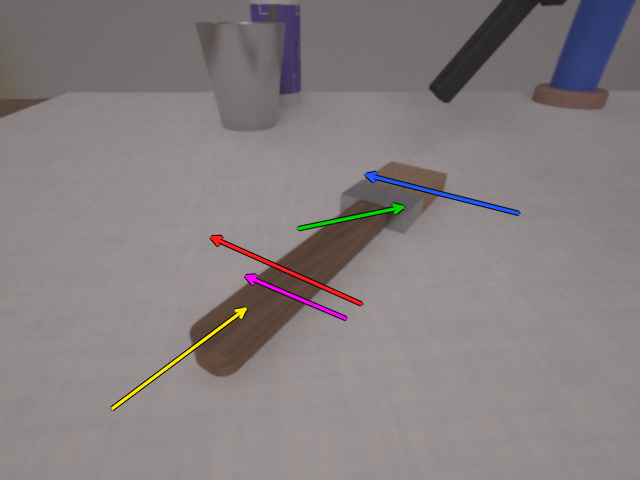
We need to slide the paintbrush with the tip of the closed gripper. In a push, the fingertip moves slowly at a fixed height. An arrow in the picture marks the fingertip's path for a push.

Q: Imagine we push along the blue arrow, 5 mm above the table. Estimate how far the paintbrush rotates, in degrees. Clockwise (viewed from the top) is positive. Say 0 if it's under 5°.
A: -28
